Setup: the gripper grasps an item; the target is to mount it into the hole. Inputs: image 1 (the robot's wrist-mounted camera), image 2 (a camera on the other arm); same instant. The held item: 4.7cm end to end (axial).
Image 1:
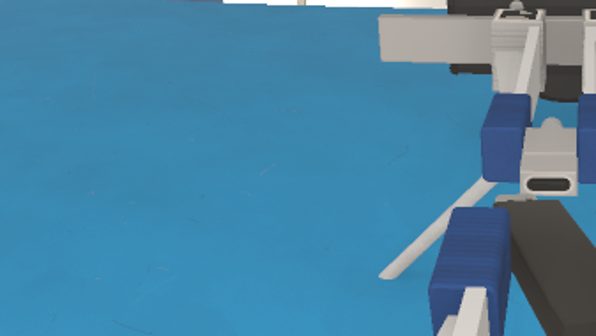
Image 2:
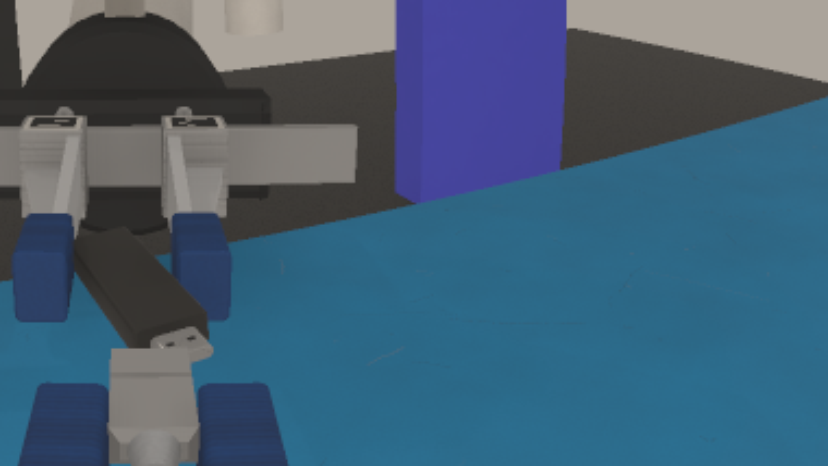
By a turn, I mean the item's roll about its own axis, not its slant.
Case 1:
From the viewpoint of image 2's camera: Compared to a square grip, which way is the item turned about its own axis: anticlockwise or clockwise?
Anticlockwise

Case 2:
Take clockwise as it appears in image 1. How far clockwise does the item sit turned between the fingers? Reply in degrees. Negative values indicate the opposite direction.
6
